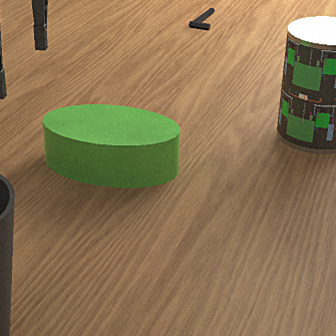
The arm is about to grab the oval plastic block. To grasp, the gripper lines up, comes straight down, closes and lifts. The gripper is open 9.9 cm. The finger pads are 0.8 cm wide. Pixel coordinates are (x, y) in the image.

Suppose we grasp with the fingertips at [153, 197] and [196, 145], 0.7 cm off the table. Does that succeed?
No.
